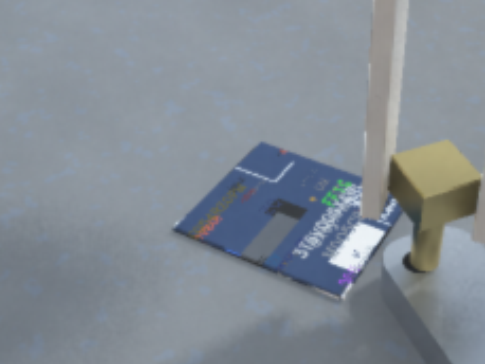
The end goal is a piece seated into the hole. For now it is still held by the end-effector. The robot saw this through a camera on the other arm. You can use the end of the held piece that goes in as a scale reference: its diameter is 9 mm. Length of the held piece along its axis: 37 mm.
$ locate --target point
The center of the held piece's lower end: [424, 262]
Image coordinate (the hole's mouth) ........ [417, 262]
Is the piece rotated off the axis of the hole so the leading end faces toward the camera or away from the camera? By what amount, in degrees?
Away, 1.3°
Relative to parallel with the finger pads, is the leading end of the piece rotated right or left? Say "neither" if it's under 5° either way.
neither
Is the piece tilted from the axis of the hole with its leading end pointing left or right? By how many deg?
Right, 0.6°
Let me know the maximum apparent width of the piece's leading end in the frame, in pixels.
25 px
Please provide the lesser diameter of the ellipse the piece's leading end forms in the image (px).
18 px
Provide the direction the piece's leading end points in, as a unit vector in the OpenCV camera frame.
[-0.04, 0.80, 0.59]
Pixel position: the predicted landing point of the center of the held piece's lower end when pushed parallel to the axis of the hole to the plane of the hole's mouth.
[424, 262]
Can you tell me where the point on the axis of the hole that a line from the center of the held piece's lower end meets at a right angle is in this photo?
[417, 261]
